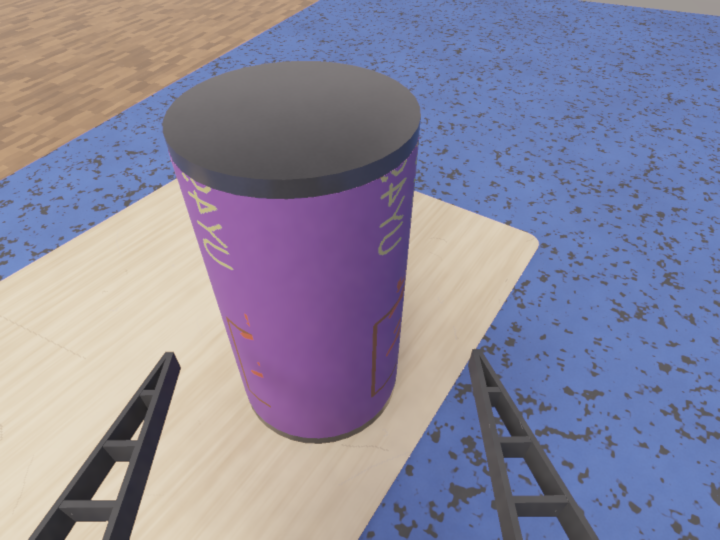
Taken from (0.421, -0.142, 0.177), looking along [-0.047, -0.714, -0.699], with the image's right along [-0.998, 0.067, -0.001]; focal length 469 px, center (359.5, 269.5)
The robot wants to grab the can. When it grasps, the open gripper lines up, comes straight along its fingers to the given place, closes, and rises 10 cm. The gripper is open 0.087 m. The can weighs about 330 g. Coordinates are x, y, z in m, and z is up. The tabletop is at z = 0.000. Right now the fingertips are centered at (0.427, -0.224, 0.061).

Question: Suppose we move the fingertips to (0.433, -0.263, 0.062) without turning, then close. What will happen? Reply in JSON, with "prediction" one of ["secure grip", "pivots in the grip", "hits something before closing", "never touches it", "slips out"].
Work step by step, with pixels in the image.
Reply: Open fingertips: (181, 267) and (427, 265)
Their height above the table: 0.062 m
Way in: clear.
The fingers overlap it by 0.036 m from their tips.
Width at the pads: 0.065 m
Once gripped, the pads press on it head-on.
Weight: about 330 g
Center of mass: (311, 274)
The pads can hold that.
Answer: {"prediction": "secure grip"}

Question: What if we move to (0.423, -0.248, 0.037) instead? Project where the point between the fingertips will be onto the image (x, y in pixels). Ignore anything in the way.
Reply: (335, 340)

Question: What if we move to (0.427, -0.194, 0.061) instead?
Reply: (325, 459)

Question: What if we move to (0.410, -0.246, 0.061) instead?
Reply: (372, 301)

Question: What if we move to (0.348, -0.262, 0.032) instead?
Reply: (519, 310)

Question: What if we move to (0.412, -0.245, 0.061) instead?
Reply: (367, 303)

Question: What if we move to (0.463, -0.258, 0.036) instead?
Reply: (231, 328)

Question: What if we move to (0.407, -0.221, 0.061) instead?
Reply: (391, 364)

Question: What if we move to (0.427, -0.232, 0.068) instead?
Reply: (322, 322)
